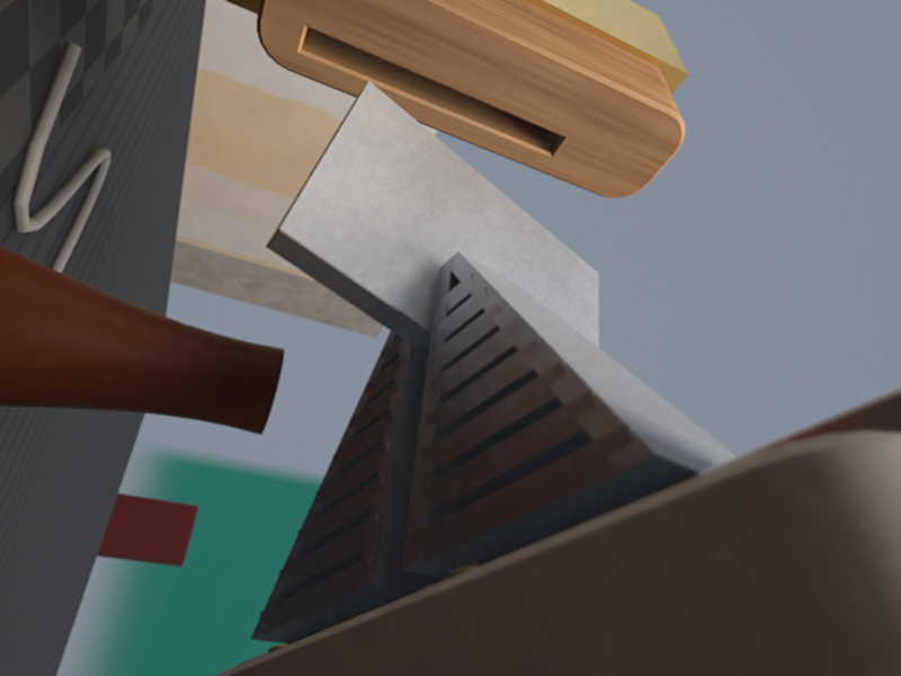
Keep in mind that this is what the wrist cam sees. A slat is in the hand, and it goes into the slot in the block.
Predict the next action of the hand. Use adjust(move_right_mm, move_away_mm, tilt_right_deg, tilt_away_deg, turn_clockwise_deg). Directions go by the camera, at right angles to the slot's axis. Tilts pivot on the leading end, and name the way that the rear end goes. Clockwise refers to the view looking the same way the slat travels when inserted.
adjust(-9.3, -5.4, 10, 6, -14)
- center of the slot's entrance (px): x=439, y=97
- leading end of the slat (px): x=486, y=191
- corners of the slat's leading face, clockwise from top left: x=369, y=80, x=598, y=272, x=583, y=283, x=356, y=97
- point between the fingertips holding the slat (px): x=459, y=292
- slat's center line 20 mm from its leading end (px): x=473, y=251
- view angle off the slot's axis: 30 deg
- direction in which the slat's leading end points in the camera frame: [0.18, -0.71, 0.68]
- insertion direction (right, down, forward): [0.00, -0.78, 0.63]
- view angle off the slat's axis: 33 deg
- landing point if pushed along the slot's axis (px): x=480, y=115
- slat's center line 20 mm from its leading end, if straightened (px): x=492, y=259
